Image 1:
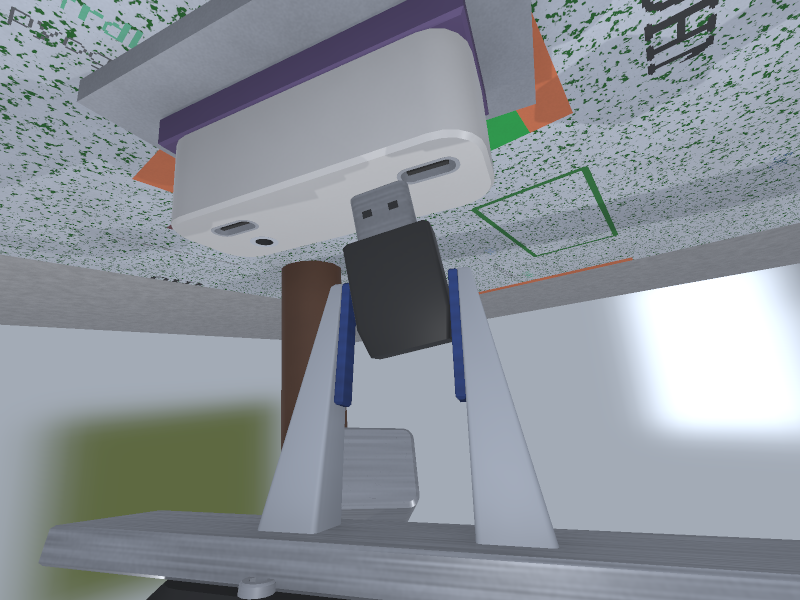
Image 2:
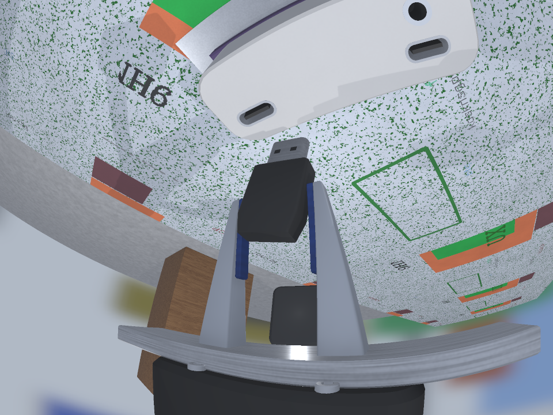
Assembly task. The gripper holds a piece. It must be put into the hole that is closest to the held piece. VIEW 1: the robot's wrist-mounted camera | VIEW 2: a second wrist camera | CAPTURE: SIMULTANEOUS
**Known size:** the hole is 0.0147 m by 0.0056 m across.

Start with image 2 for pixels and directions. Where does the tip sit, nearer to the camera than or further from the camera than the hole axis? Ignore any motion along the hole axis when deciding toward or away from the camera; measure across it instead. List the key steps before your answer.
Image 2: tip at x=291, y=143, hole at x=256, y=114
Image 1: tip at x=378, y=193, hole at x=427, y=171
Let g be the gap along the axis, d the offset away from image 2's camera, and s the offset to the right in image 2
s ≈ 14.7 mm
In image 2 it looks 6.7 mm out along the axis: 0.59 g + 0.8 d - 0.11 s = 6.7
In image 1 it looks 3.1 mm out along the axis: 0.85 g - 0.48 d - 0.24 s = 3.1
Solving: g = 9.6 mm, d = 3.3 mm
So: further

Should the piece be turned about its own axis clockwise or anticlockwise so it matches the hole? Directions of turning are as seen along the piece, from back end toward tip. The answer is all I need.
anticlockwise

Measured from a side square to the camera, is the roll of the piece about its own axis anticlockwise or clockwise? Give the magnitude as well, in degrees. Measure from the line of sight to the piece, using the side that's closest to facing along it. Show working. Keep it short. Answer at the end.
Across its tip, its midline runs from x=274, y=147 to x=309, y=140
Square to the camera, that would run from x=272, y=138 to x=309, y=149
So it's rolled about 35° anticlockwise
So: 35 degrees anticlockwise

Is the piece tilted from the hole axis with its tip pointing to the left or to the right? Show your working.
Tip at x=291, y=143
30 mm back along its center line: x=271, y=216
If it were straight, that would be at x=283, y=214
The difference has a component of 11.0 px to the left
At about 3.48 px/mm, that's 11.0 / 3.48 = 3.2 mm
Its back end leans asin(3.2 / 30) = 6° that way, so its tip points to the right
So: right

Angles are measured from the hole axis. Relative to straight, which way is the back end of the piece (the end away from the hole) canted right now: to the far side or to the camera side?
Far side

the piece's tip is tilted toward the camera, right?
yes
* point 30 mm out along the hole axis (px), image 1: x=439, y=282
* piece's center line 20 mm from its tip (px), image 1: x=396, y=273
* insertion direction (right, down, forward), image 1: [-0.08, -0.97, 0.23]
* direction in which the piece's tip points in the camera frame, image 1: [-0.20, -0.94, 0.26]
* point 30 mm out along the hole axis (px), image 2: x=239, y=172
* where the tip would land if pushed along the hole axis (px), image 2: x=292, y=127
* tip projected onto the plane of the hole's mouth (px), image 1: x=376, y=156

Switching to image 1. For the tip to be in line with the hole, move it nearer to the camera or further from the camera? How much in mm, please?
8.6 mm further

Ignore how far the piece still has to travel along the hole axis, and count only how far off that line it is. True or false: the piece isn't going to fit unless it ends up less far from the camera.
False

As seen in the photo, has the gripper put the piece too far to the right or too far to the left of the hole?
It has put it too far to the left.
